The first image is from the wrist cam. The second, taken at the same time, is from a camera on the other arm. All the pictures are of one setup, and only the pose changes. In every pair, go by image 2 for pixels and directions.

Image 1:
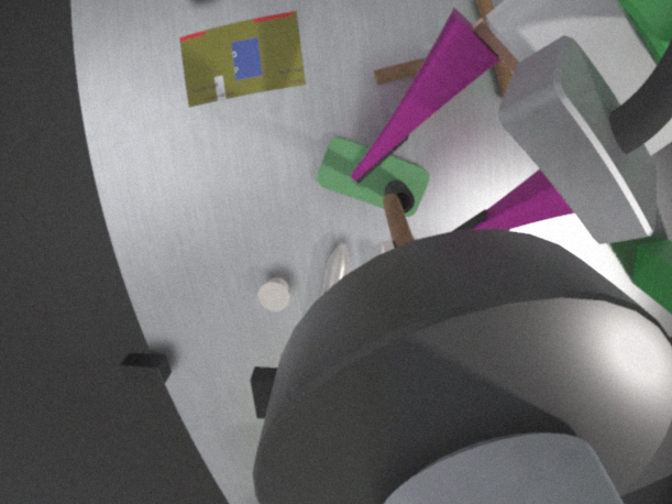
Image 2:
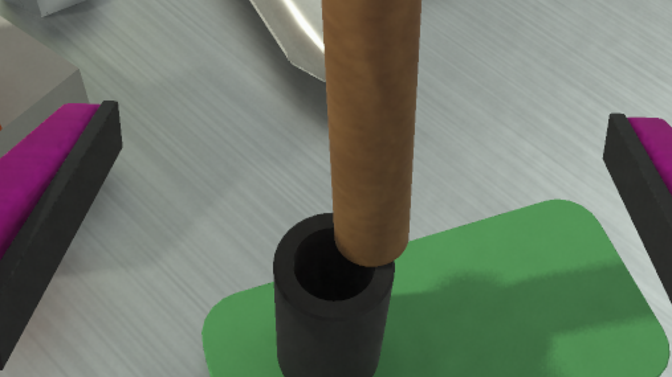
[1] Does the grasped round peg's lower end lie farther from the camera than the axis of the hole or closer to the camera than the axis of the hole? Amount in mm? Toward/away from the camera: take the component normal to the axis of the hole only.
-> 5 mm farther
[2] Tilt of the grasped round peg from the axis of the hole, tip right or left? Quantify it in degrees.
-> 4° right
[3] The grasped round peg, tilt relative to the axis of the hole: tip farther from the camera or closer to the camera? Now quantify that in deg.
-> 4° closer
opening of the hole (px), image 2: [334, 263]
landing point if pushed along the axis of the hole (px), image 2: [371, 236]

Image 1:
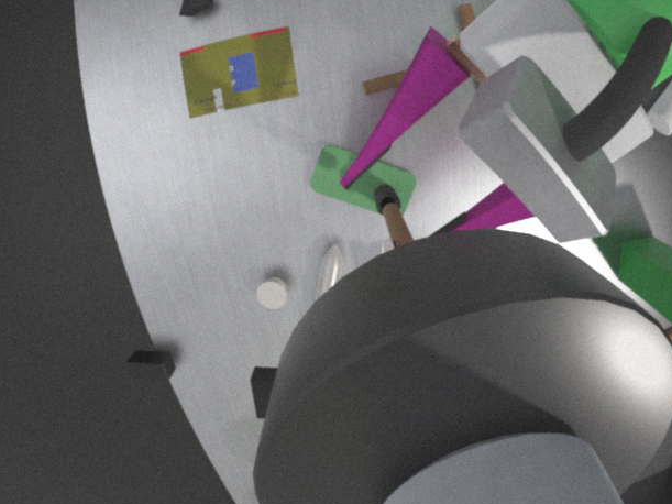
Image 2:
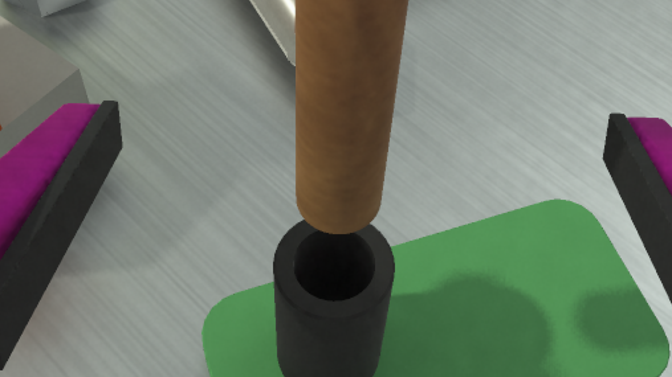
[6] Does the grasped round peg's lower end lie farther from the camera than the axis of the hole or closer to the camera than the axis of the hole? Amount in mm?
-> 0 mm
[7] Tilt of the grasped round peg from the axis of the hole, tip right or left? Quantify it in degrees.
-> 0°
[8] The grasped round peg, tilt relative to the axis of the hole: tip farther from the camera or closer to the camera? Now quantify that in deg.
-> 0°
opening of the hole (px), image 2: [334, 263]
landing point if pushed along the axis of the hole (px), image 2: [334, 263]

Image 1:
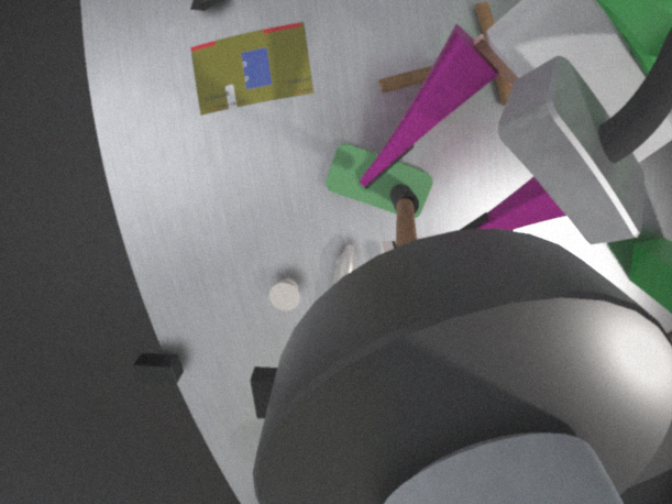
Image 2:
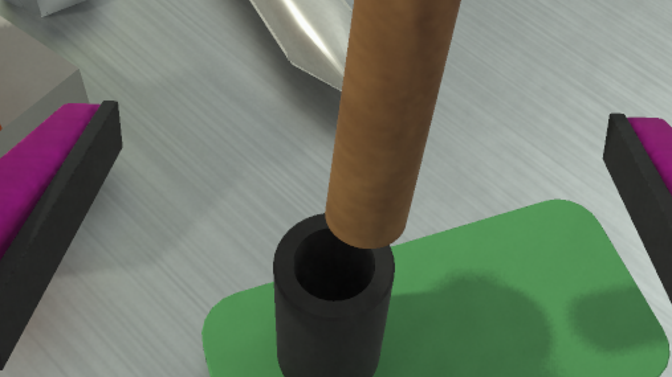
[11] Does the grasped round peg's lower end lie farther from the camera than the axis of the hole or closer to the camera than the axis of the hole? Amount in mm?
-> 1 mm farther
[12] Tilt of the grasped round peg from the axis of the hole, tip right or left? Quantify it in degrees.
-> 3° left
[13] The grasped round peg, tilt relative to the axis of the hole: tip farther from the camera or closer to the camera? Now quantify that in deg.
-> 7° closer
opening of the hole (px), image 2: [334, 263]
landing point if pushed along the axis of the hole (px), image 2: [360, 261]

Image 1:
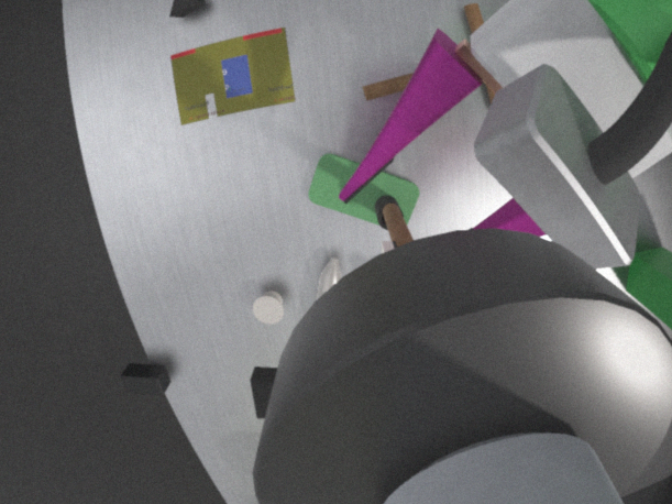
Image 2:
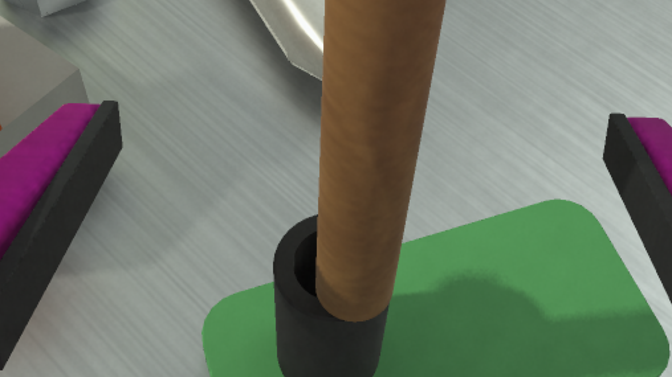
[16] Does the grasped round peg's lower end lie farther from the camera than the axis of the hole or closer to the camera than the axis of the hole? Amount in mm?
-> 3 mm closer
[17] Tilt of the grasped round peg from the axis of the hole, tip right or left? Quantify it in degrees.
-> 0°
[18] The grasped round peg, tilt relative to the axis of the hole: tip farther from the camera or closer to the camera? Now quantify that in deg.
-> 0°
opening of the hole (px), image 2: [334, 263]
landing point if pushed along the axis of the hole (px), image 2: [354, 287]
